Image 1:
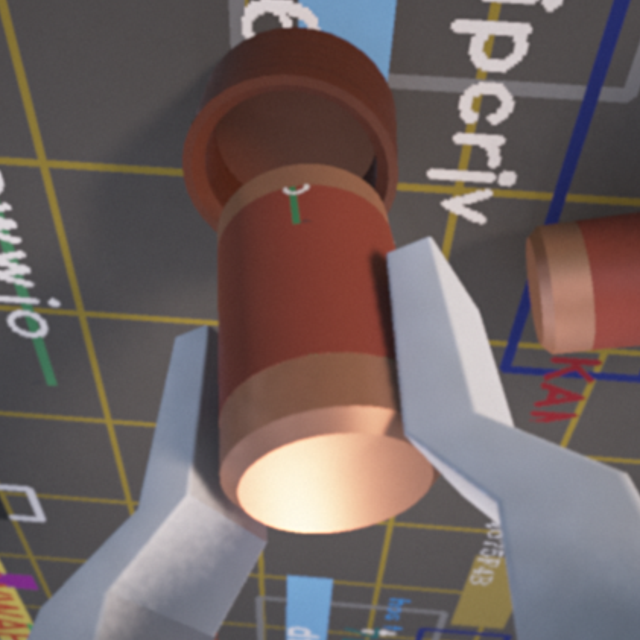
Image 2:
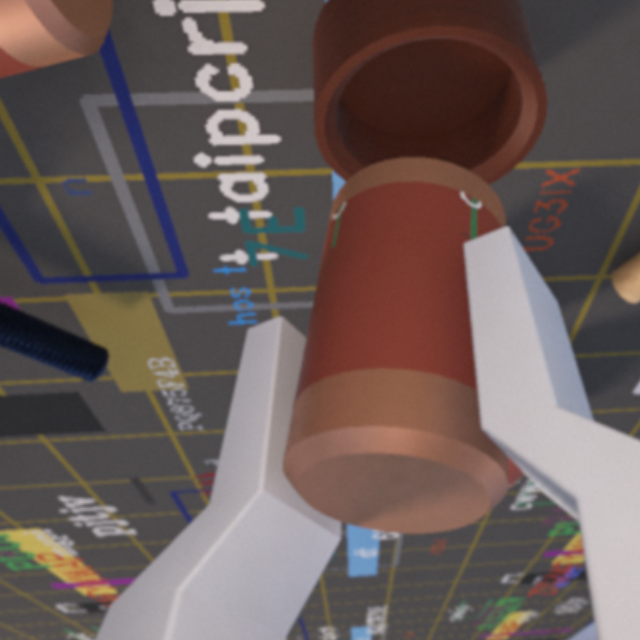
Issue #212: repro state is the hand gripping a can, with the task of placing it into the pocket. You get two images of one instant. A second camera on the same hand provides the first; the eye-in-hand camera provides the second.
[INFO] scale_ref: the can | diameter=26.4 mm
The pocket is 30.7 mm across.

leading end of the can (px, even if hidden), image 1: [301, 225]
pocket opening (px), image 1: [289, 177]
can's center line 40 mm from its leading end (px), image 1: [330, 445]
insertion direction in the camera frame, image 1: [0.07, -0.68, 0.73]
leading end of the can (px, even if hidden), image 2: [418, 214]
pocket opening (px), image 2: [430, 125]
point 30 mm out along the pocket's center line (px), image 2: [452, 275]
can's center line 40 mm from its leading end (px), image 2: [396, 452]
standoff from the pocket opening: 16.8 mm
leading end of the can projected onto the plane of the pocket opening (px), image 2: [408, 136]
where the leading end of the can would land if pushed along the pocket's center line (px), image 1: [309, 167]

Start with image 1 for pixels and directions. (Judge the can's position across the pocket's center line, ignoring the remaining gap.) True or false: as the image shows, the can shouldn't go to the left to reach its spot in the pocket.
False

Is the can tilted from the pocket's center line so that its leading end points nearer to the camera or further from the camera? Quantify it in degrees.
nearer, 3°

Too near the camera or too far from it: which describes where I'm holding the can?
Too near the camera.

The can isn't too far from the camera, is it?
No, it isn't.

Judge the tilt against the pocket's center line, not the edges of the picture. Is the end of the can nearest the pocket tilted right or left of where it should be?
left

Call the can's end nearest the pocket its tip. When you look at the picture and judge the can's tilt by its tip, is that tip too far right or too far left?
The tip is too far left.
